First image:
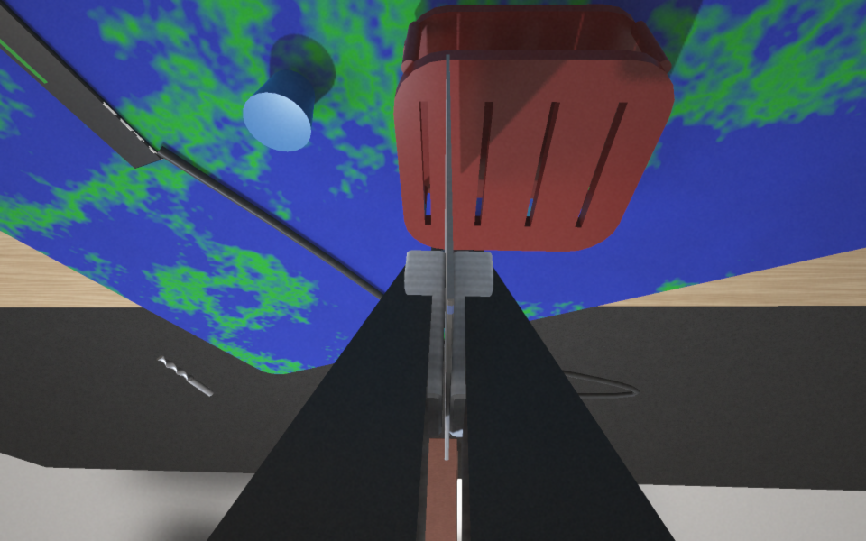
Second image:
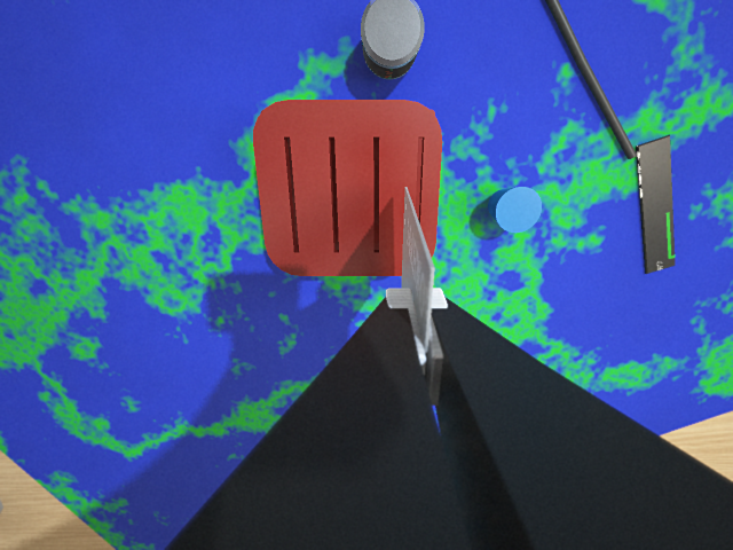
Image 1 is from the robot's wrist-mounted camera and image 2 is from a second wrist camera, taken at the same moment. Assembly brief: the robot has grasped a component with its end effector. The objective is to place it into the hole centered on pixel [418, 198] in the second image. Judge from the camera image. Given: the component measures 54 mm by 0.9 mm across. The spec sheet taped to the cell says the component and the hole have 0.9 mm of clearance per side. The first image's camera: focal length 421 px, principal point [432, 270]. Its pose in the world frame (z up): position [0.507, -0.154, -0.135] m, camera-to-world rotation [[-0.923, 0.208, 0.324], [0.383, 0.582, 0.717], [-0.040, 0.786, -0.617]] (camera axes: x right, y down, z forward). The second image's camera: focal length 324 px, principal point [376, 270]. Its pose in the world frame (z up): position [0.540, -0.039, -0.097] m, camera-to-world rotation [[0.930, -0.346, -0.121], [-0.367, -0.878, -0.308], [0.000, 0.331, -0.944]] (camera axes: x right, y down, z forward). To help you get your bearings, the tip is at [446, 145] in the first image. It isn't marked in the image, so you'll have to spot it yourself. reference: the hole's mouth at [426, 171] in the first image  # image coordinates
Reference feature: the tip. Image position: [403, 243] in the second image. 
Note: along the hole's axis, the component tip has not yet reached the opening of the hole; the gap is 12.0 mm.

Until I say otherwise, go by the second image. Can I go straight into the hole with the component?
No. Tilt the component's tail end 6 degrees up in the image, pivoting on its tip. Move the component 7.7 mm right and 19.9 mm up in the image. Then slide it straight in.
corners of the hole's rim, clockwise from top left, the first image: [419, 101], [427, 101], [431, 225], [424, 224]
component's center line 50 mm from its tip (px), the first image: [447, 256]
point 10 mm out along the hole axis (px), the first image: [424, 189]
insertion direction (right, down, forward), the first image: [0.04, -0.79, 0.62]
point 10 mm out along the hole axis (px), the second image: [421, 200]
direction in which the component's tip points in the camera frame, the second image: [0.02, -0.43, 0.90]
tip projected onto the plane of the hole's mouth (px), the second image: [401, 237]
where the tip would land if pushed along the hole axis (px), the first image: [447, 123]
